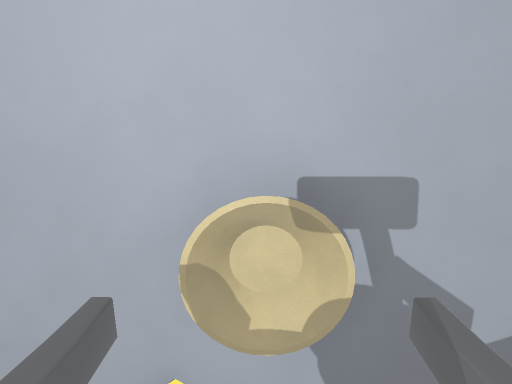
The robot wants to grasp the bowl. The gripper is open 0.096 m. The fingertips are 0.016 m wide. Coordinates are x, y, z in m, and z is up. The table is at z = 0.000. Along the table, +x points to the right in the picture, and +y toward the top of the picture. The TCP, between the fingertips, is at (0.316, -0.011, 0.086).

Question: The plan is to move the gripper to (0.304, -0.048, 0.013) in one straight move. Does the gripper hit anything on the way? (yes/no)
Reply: yes

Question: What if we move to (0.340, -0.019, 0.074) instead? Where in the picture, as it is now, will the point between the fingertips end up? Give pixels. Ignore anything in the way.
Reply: (326, 319)

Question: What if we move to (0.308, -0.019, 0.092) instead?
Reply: (234, 350)

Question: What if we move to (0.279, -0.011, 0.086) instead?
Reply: (148, 317)

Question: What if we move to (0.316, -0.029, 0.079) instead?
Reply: (261, 350)

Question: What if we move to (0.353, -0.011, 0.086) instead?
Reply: (376, 319)

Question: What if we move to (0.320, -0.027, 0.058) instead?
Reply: (270, 311)
